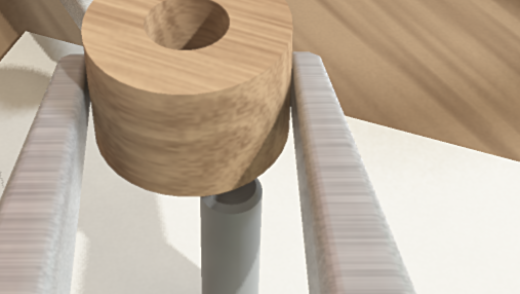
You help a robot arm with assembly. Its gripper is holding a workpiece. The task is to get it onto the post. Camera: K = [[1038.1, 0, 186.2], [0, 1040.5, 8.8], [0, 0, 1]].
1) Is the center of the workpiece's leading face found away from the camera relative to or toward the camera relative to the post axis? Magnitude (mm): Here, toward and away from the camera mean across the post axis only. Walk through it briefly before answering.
Leading end at (192, 124), post at (231, 185)
Gap along the axis ≈ 2.7 mm
Pushed straight on, it lands at (192, 138)
Its miss has a component of 47.8 px away from the camera
Scale that way ≈ 5.2 px/mm
Offset = 47.8 / 5.2 = 9.2 mm
Answer: Away, 9.2 mm
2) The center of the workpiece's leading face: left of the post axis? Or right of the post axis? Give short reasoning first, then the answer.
Leading end at (192, 124), post at (231, 185)
Gap along the axis ≈ 2.7 mm
Pushed straight on, it lands at (192, 138)
Its miss has a component of 38.5 px left
Scale that way ≈ 7.11 px/mm
Offset = 38.5 / 7.11 = 5.4 mm
Answer: Left
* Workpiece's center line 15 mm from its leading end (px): (187, 43)
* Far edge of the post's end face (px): (230, 167)
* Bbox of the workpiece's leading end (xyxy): [95, 60, 289, 198]
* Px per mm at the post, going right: 7.3
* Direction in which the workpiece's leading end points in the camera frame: [0.04, 0.78, 0.62]
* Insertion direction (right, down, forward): [0.02, 0.79, 0.61]
